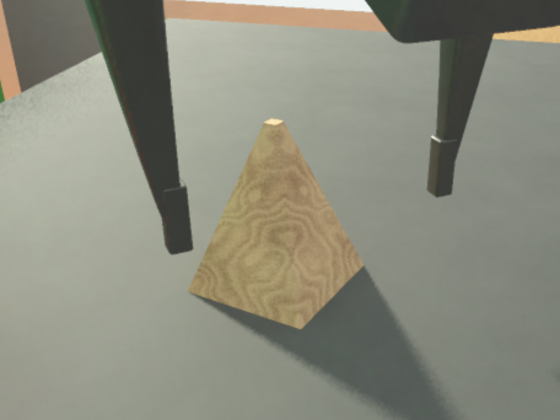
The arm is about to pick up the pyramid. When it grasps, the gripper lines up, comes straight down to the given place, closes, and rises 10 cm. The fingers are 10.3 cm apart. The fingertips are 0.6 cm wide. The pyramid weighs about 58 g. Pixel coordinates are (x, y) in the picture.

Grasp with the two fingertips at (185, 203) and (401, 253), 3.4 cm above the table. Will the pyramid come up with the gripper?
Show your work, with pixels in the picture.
Way in: clear.
The fingers overlap it by 3.1 cm from their tips.
Width at the pads: 3.4 cm
Once gripped, the pads press on it about 20° from head-on.
Weight: about 58 g
Center of mass: (277, 238), 1.0 cm horizontally from the middle of where it's gripped
The pads can hold that.
Answer: Yes
